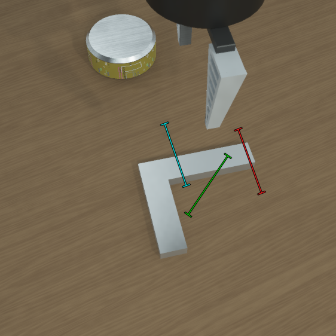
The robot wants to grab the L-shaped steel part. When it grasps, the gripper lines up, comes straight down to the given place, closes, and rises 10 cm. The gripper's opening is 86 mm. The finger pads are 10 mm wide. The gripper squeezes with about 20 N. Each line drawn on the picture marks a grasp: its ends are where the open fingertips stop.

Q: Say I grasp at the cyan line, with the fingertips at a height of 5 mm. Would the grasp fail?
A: No
